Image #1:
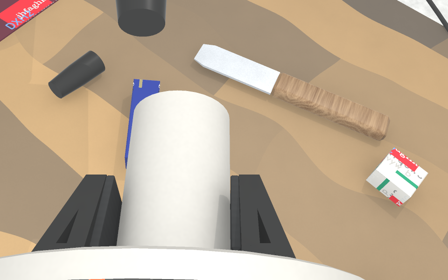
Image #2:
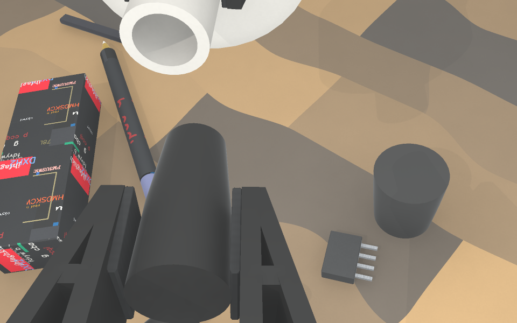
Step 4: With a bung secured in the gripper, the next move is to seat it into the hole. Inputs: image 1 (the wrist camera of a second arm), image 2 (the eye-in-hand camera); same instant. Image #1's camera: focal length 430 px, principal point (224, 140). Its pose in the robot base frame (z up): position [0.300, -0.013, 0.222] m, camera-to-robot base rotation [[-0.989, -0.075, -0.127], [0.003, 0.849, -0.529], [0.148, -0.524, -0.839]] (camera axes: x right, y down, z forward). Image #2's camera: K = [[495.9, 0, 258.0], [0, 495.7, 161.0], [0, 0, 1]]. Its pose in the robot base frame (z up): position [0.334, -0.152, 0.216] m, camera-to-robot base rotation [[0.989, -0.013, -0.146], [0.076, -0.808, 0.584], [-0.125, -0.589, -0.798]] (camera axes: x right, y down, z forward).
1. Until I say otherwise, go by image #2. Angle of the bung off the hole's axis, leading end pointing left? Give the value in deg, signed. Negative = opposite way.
2

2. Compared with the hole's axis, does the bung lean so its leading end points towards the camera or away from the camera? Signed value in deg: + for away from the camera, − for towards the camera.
11

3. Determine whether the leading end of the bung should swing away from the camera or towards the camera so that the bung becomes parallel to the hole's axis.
Towards

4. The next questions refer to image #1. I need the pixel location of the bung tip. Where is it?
(141, 23)

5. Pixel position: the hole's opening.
(181, 119)

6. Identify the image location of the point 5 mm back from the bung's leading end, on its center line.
(141, 6)

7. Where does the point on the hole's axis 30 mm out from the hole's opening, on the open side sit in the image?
(187, 19)

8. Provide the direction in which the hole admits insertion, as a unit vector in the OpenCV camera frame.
[0.00, 0.86, -0.51]

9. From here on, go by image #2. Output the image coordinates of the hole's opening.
(164, 41)

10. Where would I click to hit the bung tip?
(195, 147)

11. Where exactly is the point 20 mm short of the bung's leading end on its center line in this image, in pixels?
(186, 228)

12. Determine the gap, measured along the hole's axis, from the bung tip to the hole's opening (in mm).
29.2 mm

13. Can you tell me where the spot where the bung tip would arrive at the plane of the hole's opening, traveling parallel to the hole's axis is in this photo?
(215, 46)

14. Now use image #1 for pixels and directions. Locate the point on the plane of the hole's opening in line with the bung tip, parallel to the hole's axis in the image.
(128, 121)

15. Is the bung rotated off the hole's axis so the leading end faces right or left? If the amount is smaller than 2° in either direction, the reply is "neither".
Right
